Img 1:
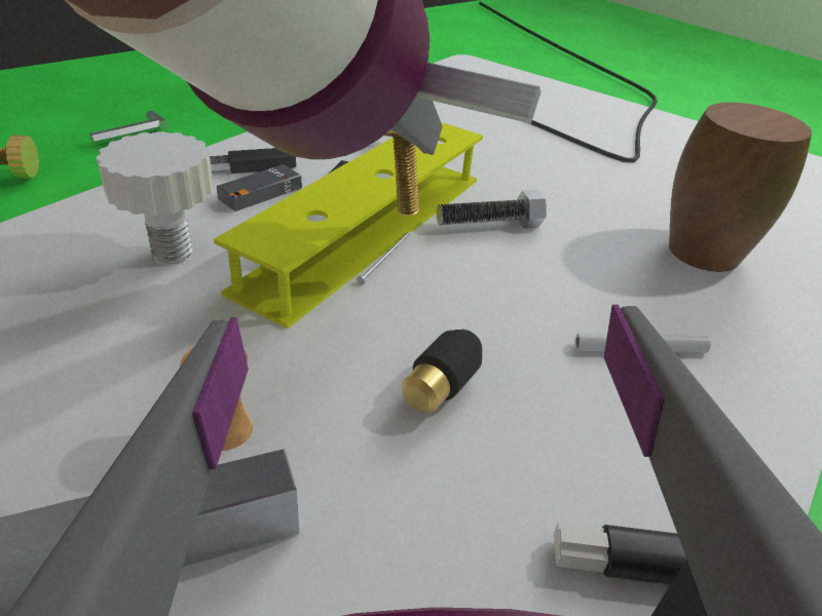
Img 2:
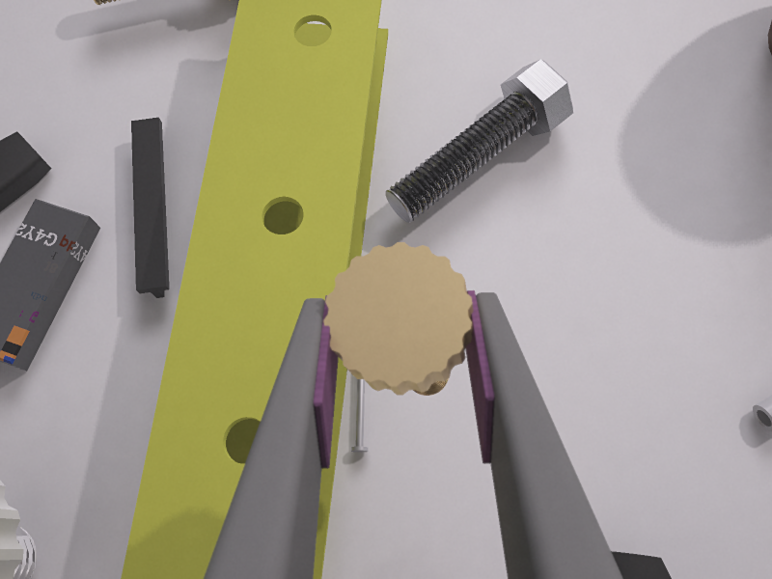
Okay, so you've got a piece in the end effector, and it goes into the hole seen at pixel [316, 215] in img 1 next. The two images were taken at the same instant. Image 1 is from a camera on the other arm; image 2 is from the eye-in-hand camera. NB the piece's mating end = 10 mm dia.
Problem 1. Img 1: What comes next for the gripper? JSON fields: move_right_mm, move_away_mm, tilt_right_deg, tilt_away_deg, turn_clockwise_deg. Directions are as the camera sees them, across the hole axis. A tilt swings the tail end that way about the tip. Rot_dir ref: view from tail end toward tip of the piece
{"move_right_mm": -42.6, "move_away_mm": 8.7, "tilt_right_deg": 7, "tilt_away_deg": -3, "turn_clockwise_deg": 0}
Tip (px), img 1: (408, 211)
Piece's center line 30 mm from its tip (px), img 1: (404, 148)
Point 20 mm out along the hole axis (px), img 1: (315, 177)
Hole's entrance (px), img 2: (246, 440)
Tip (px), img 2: (427, 374)
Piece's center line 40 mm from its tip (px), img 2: (404, 326)
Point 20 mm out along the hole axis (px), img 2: (225, 426)
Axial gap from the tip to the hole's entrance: 9.1 mm
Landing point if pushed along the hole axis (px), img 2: (426, 383)
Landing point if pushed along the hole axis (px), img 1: (407, 228)

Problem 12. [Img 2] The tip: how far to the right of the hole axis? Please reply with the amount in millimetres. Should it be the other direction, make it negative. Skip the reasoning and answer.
41.4
